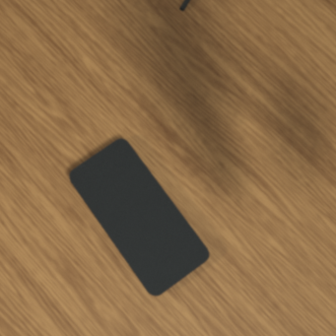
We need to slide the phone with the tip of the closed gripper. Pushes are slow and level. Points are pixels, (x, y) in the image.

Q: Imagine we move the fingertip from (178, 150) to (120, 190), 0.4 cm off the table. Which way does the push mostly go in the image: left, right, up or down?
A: left

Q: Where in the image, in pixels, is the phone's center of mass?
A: (137, 214)

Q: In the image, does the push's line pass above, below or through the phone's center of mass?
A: Above it

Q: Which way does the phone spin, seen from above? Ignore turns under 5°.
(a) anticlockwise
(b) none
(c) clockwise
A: a
